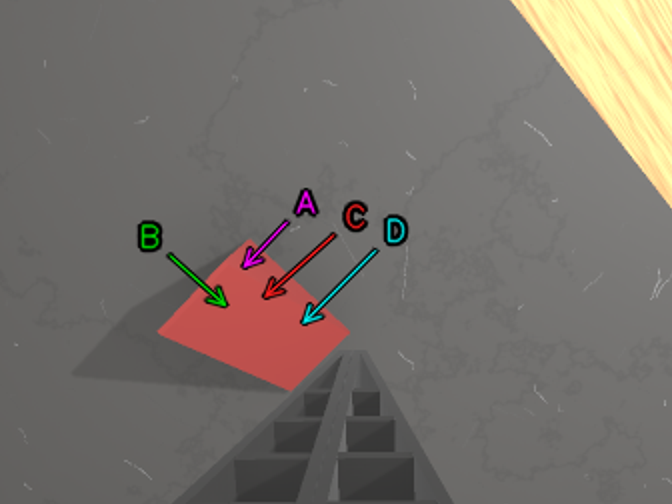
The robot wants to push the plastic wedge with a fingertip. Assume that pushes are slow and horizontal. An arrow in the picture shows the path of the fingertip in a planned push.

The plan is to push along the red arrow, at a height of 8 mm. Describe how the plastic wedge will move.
It slides along with almost no turn.
